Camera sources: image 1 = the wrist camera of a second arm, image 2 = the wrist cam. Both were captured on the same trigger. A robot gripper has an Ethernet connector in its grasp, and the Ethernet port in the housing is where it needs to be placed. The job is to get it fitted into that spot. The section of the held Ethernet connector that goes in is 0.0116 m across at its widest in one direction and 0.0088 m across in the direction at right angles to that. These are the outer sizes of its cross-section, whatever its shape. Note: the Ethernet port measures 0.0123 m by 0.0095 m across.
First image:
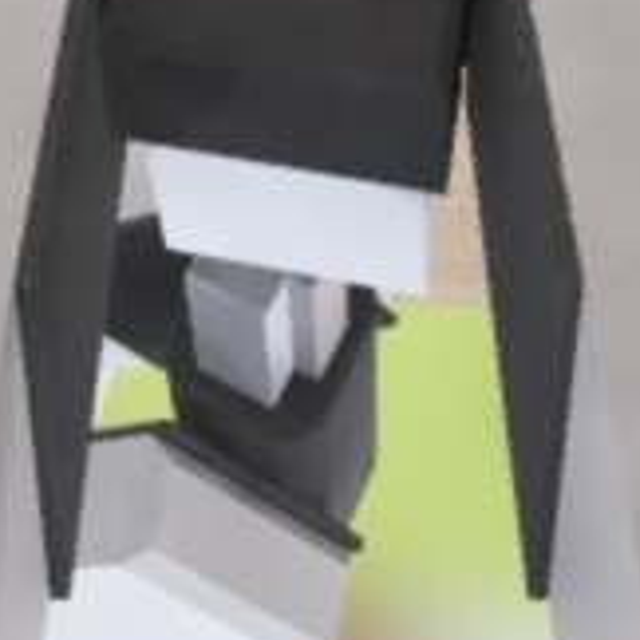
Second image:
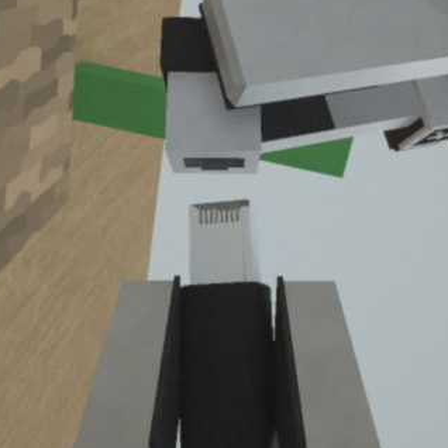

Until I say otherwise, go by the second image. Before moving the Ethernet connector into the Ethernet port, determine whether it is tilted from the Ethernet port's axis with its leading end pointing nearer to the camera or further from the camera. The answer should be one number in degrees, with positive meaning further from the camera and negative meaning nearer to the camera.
1
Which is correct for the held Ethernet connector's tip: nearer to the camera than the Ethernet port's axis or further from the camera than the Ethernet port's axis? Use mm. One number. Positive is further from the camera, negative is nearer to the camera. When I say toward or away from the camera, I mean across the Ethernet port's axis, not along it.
-4.5
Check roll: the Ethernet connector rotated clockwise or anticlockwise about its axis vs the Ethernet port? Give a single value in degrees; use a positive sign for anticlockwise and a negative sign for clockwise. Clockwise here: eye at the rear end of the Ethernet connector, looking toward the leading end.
16
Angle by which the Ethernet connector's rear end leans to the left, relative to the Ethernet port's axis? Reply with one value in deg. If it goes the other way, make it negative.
-2
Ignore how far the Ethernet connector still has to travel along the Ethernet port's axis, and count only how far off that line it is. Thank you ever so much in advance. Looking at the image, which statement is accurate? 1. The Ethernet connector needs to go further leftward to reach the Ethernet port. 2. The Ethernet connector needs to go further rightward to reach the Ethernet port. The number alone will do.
1
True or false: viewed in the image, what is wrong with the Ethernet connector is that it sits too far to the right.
True
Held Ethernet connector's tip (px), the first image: (262, 225)
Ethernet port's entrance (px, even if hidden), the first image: (320, 143)
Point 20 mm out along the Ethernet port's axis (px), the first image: (332, 273)
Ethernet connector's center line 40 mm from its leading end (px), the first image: (282, 453)
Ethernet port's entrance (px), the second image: (214, 162)
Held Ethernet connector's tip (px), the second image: (223, 205)
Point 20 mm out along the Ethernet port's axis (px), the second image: (212, 262)
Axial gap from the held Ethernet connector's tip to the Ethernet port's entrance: 9.5 mm
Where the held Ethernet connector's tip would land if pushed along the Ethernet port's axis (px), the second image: (224, 156)
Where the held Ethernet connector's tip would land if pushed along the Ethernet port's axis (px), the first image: (253, 160)
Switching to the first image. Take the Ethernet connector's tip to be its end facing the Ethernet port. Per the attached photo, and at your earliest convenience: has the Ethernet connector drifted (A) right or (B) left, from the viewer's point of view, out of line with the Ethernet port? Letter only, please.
B
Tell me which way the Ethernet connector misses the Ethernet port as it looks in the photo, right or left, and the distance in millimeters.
Left, 4.8 millimeters
